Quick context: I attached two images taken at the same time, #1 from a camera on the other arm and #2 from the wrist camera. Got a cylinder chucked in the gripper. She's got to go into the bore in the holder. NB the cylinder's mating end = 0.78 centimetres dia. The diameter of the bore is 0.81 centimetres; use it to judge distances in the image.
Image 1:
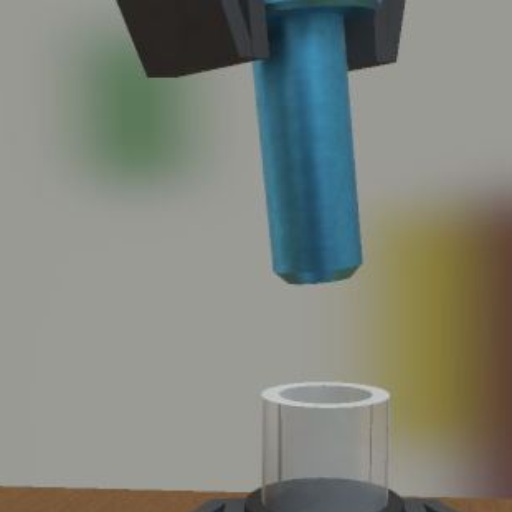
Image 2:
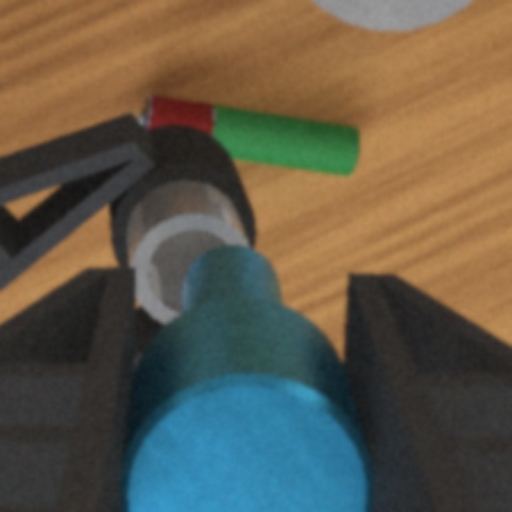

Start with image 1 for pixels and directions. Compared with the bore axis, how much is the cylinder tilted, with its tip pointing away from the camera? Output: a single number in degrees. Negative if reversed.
2
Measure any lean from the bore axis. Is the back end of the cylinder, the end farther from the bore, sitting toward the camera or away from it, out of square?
Toward the camera
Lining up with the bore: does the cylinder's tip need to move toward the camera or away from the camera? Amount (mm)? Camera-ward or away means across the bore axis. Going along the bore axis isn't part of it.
3 mm toward
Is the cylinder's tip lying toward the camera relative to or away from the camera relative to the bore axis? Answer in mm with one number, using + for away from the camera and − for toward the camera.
3
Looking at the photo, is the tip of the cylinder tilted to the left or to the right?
To the right.
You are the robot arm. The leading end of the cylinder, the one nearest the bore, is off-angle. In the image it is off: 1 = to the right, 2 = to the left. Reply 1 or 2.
1
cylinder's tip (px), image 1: x=318, y=279
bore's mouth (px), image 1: x=325, y=394
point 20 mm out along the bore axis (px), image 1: x=327, y=152
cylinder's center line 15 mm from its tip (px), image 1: x=302, y=100
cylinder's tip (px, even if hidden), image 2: x=231, y=286
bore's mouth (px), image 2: x=192, y=272
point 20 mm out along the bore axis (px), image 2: x=216, y=375
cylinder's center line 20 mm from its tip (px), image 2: x=239, y=389
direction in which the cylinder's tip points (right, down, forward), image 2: [0.00, -0.25, 0.97]
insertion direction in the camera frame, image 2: [-0.09, -0.30, 0.95]
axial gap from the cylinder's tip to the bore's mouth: 9 mm
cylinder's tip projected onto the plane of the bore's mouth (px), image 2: x=219, y=244
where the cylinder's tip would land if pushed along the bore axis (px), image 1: x=318, y=386
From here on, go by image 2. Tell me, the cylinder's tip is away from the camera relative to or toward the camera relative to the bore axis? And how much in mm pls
2 mm toward
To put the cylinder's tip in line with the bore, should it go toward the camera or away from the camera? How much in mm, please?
2 mm away
